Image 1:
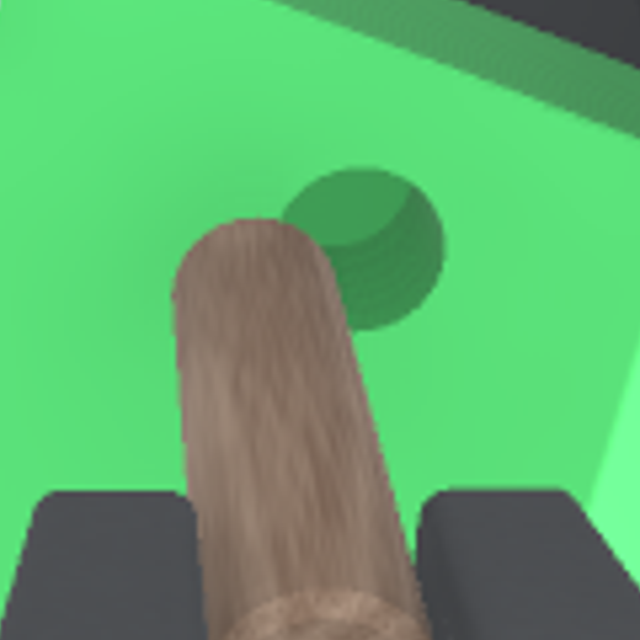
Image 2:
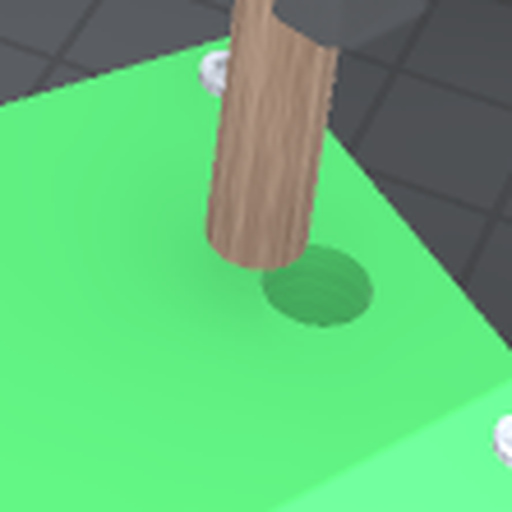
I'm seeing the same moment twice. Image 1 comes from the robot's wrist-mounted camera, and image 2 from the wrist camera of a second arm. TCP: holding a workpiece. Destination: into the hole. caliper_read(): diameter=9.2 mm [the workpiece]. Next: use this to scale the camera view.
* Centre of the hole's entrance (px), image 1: (359, 250)
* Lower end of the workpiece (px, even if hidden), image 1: (253, 290)
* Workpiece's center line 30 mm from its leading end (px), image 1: (295, 534)
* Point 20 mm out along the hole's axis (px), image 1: (402, 390)
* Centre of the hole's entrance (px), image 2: (317, 285)
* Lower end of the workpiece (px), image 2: (255, 239)
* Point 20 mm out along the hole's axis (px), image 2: (344, 117)
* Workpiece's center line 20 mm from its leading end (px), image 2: (280, 70)
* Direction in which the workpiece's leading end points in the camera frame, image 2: [-0.06, 0.82, 0.57]
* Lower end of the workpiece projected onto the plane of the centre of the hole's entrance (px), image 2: (252, 257)
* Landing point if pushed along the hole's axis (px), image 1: (251, 276)
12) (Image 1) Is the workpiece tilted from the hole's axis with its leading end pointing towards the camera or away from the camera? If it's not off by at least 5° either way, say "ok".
ok
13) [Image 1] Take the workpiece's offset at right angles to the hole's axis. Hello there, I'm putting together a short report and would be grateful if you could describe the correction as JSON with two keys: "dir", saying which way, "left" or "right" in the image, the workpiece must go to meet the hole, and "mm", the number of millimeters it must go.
{"dir": "right", "mm": 6}
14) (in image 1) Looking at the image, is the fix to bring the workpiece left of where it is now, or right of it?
The fix is to bring it right.
